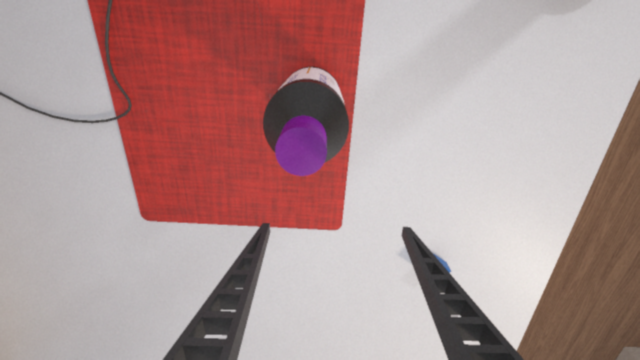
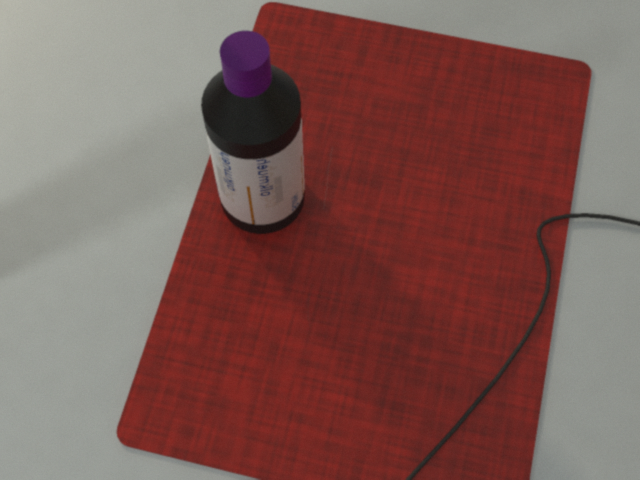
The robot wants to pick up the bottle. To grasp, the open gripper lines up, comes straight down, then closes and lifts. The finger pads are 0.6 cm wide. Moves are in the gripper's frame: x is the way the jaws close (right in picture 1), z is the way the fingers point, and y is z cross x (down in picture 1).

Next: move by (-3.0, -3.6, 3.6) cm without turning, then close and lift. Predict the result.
It's held firmly, and lifts cleanly.

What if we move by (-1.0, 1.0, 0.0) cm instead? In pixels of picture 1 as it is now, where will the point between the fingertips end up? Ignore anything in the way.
(317, 243)

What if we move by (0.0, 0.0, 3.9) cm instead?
(333, 195)
